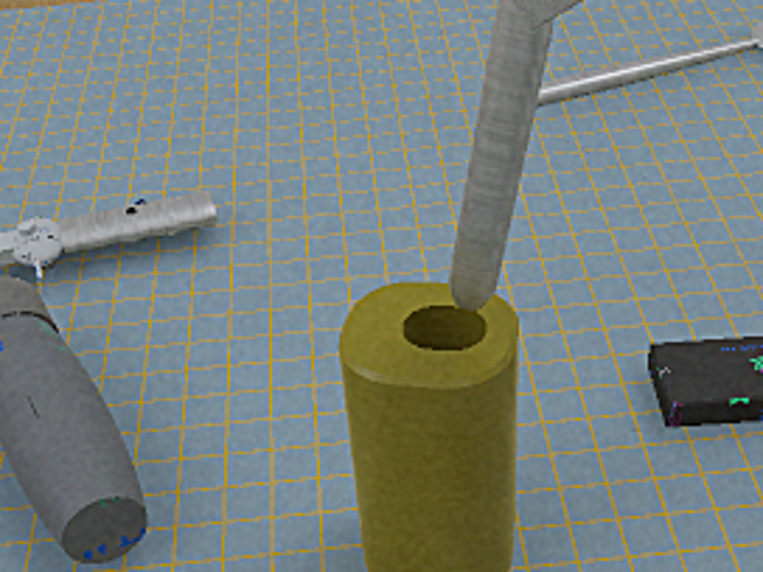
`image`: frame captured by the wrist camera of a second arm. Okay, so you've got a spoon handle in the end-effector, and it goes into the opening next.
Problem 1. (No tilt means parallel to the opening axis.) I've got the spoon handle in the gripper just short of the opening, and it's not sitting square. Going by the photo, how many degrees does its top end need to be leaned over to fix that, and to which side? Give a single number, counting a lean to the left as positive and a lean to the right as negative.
10°
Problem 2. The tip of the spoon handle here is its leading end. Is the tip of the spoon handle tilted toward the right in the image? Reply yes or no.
no
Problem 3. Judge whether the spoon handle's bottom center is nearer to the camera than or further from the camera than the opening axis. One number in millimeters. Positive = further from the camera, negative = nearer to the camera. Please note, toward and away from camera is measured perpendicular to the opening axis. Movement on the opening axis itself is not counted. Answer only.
-1
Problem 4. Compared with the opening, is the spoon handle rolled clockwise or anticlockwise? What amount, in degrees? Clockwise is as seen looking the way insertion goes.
5° clockwise
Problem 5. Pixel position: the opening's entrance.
[444, 327]
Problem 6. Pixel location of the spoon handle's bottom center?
[468, 302]
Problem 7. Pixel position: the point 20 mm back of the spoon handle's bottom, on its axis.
[487, 207]
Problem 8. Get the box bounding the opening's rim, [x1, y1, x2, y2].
[402, 305, 487, 350]
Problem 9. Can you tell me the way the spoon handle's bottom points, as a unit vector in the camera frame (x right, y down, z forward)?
[-0.11, 0.69, 0.71]
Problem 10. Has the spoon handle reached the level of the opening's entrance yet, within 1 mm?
No
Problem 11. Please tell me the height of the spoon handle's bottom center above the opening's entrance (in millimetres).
6
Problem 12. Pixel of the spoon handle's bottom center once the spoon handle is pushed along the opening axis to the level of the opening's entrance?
[468, 330]
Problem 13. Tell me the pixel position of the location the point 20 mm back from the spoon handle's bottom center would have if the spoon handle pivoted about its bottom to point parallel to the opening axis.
[466, 205]
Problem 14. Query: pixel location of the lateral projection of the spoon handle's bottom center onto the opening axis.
[443, 300]
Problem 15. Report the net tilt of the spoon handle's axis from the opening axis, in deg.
10
